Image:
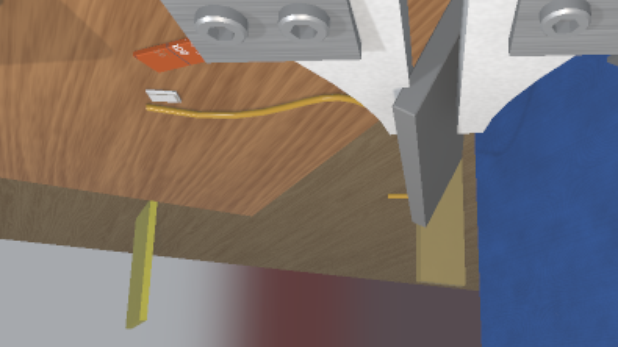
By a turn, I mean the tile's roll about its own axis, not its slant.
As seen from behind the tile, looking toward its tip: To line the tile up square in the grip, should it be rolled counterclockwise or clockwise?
Counterclockwise
